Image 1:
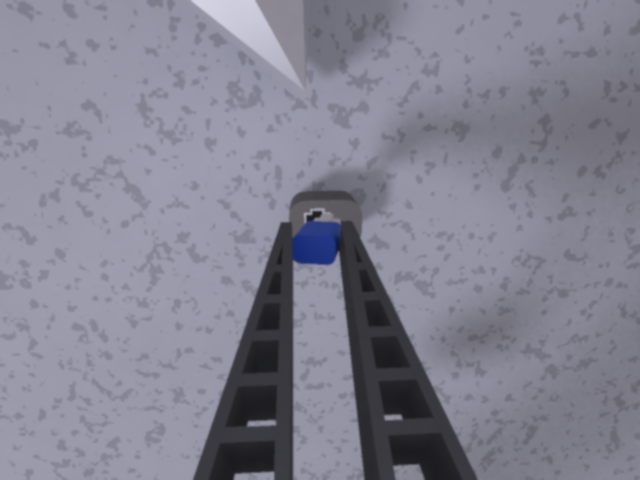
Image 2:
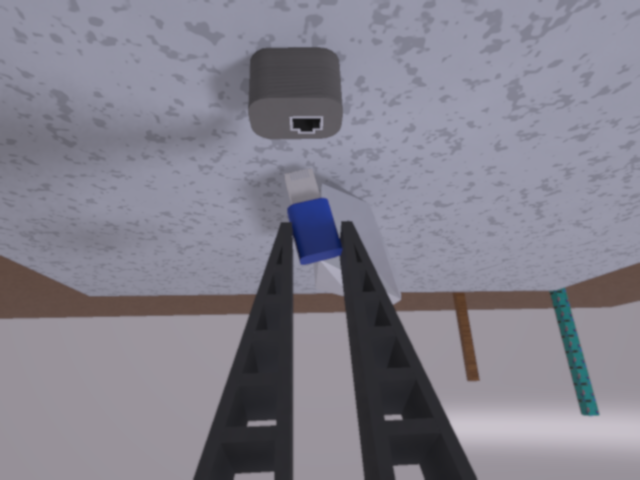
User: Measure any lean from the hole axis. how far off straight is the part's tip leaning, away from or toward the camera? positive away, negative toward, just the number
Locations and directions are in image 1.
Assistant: +3°

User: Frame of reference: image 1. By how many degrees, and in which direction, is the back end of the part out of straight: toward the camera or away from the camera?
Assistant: 3°, toward the camera

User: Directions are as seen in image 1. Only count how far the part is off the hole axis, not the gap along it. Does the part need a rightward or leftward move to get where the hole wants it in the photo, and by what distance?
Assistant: Leftward, 4.7 mm

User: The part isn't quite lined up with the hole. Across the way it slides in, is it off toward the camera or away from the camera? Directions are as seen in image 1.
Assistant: toward

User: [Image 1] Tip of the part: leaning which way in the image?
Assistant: Right

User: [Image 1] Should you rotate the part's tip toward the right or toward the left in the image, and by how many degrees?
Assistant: Toward the left, 12°

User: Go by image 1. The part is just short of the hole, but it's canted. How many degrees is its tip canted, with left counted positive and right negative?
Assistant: -12°
